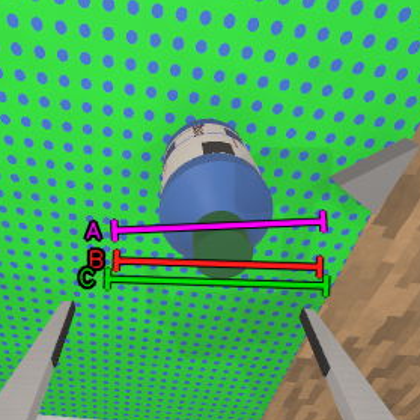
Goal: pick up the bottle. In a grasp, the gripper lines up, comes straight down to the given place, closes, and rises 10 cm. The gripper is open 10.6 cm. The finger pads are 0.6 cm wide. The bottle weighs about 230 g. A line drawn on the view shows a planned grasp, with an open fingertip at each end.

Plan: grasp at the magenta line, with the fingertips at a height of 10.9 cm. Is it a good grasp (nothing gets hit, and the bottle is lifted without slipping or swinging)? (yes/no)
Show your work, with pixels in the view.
Open fingertips: (114, 230) and (323, 221)
Way in: clear.
The fingers overlap it by 2.0 cm from their tips.
Width at the pads: 2.7 cm
Once gripped, the pads press on it about 15° from head-on.
Weight: about 230 g
Center of mass: (210, 190), 0.5 cm horizontally from the middle of where it's gripped
The pads can hold that.
Answer: yes
